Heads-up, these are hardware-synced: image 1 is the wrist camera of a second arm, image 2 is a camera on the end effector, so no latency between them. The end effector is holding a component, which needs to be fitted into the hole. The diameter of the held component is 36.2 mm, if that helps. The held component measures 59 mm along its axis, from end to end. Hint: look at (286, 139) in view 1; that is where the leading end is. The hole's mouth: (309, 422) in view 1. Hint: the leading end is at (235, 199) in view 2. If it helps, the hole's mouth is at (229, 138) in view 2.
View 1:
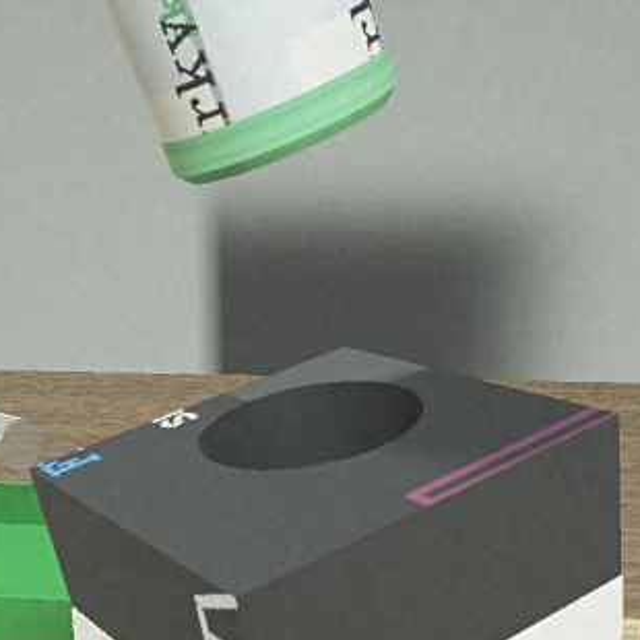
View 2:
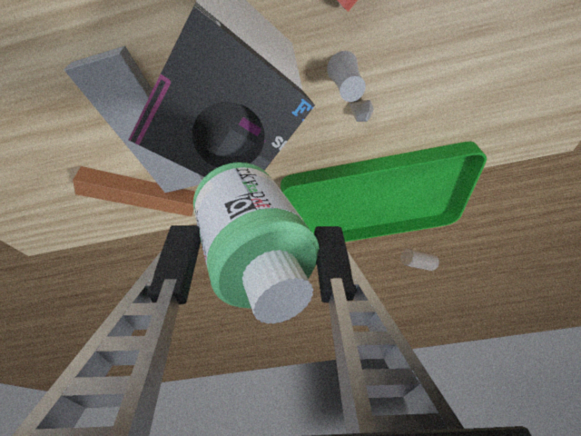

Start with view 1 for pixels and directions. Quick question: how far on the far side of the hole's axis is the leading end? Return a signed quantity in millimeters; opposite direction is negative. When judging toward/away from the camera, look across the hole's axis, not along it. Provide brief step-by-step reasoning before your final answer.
View 1: leading end at (286, 139), hole at (309, 422)
View 2: leading end at (235, 199), hole at (229, 138)
Let g be the gap along the axis, d the offset away from view 1's camera, and s the offset to the right in view 1
s ≈ 3.7 mm
In view 1 it looks 42.4 mm out along the axis: 0.94 g + 0.35 d = 42.4
In view 2 it looks 26.0 mm out along the axis: 0.41 g + 0.86 d + 0.3 s = 26.0
Solving: g = 41.7 mm, d = 9.0 mm
Answer: +9.0
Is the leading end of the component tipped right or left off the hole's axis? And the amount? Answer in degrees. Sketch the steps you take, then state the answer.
Leading end at (286, 139)
10 mm back along its center line: (263, 71)
If it were straight, that would be at (275, 67)
The difference has a component of 12.7 px left
At about 6.78 px/mm, that's 12.7 / 6.78 = 1.9 mm
Its rear end leans asin(1.9 / 10) = 11° that way, so its leading end points right
Answer: 11° right
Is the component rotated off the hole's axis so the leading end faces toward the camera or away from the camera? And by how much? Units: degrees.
1° away
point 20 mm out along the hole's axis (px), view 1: (288, 301)
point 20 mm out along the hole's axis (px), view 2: (231, 156)
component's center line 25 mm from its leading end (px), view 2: (251, 232)
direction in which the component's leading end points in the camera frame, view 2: [-0.38, -0.54, 0.75]
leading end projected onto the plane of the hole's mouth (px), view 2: (230, 154)
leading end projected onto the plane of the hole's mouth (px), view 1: (328, 400)
